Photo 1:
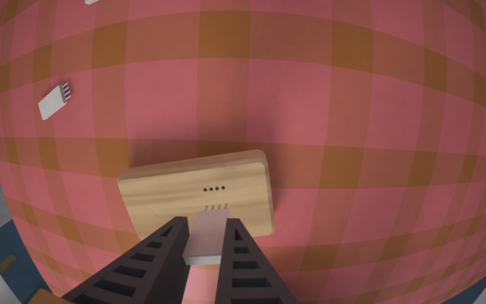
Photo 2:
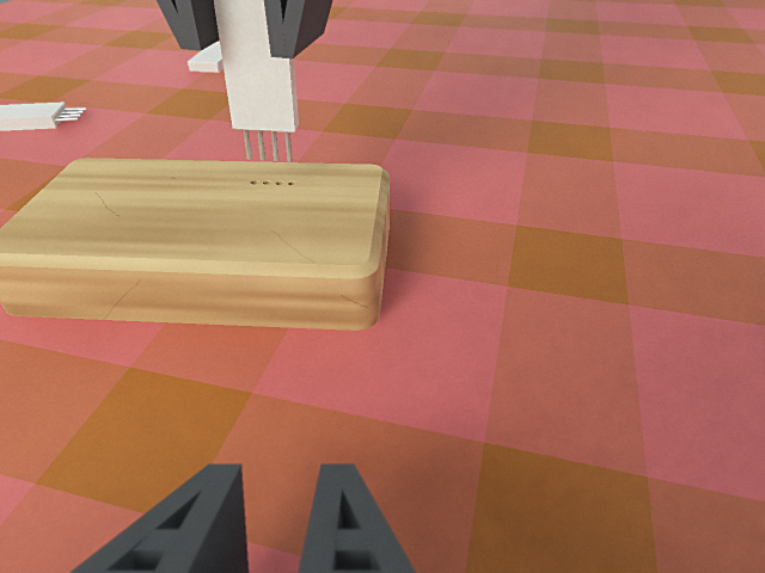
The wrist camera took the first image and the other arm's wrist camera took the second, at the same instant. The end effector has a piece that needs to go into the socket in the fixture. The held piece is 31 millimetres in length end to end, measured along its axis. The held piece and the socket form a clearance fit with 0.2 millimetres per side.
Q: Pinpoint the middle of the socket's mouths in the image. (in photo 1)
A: [214, 188]

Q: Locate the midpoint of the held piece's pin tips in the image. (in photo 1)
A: [216, 205]

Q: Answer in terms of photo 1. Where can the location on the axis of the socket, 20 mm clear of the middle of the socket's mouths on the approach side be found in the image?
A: [205, 215]

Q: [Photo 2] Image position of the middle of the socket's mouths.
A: [273, 182]

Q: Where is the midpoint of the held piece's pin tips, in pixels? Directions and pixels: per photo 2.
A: [269, 159]

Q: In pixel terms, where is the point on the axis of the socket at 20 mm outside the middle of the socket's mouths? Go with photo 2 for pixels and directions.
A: [258, 82]

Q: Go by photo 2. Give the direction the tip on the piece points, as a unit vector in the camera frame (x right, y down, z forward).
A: [-0.02, 0.79, 0.61]

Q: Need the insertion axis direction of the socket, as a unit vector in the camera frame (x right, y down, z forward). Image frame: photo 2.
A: [0.01, 0.77, 0.64]

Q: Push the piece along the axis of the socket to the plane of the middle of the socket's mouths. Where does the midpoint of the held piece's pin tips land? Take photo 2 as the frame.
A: [274, 192]

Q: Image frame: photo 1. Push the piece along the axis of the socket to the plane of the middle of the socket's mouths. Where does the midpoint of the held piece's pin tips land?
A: [218, 197]

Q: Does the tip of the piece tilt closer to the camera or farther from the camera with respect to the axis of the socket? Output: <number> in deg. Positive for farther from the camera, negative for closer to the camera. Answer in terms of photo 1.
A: 2.2

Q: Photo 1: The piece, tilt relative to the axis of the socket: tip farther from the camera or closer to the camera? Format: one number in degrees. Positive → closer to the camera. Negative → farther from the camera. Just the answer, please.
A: -2.2

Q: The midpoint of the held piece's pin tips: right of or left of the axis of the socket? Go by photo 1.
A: Right

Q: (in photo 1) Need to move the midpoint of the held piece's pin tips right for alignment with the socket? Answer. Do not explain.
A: No

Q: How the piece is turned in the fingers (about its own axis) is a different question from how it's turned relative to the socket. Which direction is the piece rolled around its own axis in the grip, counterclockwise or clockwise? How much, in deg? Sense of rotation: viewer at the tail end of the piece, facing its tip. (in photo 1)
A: Counterclockwise, 8.0°

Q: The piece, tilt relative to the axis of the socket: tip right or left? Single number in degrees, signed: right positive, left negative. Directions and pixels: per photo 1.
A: -0.7

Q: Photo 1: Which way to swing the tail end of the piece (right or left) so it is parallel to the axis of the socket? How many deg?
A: Left, 0.7°

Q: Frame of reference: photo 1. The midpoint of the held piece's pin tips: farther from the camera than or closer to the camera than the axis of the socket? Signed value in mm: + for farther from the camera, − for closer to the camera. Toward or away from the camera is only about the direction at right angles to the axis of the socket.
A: 3.0

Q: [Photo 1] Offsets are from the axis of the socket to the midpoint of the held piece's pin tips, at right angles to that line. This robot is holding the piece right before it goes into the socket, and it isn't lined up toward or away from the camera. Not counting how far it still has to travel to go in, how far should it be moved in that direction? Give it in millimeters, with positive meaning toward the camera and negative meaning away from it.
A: +3.0 mm
